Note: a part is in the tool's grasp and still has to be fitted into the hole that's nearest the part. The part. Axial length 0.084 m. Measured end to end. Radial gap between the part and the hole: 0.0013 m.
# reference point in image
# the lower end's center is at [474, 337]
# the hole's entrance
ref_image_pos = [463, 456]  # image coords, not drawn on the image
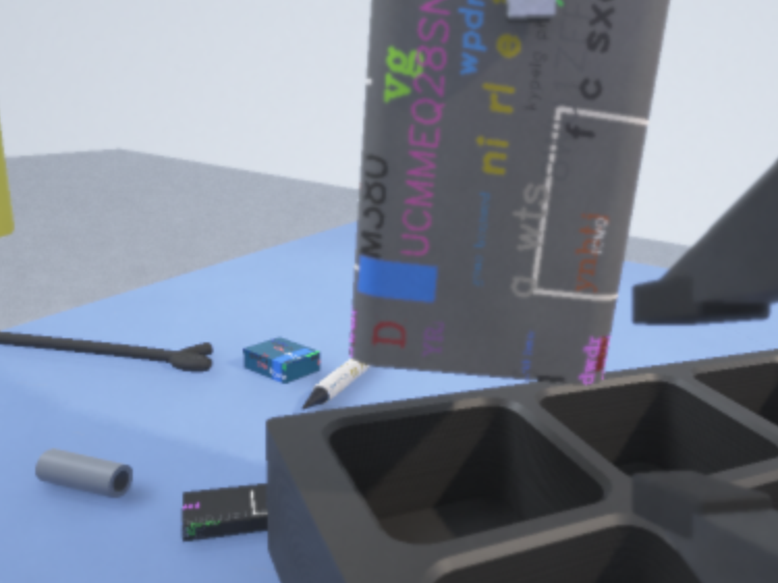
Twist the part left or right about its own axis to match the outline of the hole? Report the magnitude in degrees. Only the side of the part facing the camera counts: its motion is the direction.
24 degrees right
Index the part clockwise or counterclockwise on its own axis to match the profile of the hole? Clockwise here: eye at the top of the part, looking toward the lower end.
Counterclockwise
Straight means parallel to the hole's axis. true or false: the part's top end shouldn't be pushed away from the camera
true
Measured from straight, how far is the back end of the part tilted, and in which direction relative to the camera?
4°, away from the camera
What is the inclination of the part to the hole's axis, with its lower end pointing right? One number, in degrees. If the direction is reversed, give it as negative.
-1
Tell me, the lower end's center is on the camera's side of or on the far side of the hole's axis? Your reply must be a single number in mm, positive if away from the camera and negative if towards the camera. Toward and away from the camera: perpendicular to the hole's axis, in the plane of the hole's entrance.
0.5
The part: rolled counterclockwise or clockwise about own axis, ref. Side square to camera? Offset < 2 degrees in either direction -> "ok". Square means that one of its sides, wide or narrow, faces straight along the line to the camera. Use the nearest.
Counterclockwise
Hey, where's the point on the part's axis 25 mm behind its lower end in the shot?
[486, 241]
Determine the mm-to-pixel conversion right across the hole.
3.6
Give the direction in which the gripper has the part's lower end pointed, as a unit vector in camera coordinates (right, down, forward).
[-0.14, 0.94, 0.30]
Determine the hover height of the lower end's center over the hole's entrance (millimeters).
35.1
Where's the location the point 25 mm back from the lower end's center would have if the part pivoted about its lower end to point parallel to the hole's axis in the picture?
[483, 242]
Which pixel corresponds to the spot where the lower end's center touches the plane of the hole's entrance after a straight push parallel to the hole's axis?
[463, 455]
